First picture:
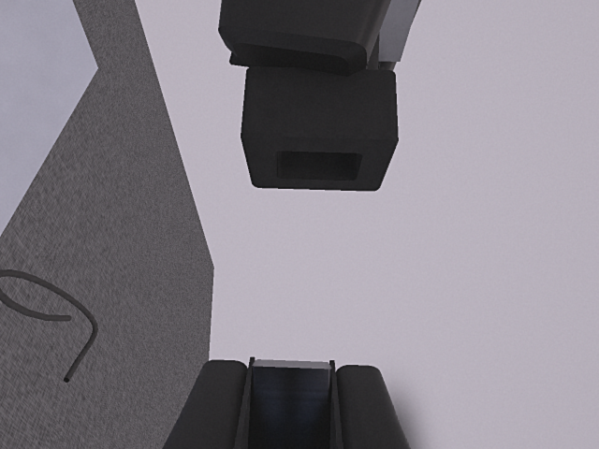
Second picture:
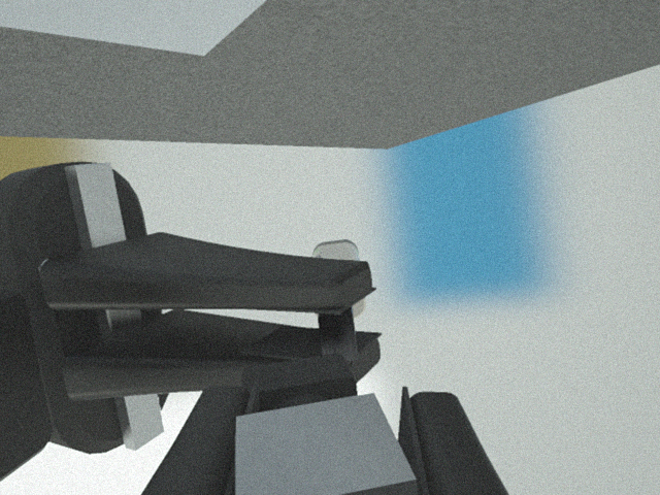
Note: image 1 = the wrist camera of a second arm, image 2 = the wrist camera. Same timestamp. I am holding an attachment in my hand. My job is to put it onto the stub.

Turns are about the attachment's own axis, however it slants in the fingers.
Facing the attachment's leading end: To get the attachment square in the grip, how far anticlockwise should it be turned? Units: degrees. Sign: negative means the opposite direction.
8

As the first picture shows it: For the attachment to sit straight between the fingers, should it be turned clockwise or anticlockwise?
Anticlockwise

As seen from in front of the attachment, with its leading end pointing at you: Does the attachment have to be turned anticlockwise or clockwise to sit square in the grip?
Anticlockwise

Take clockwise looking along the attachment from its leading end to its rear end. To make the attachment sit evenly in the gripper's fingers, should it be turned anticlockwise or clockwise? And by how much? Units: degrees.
Anticlockwise, 8°
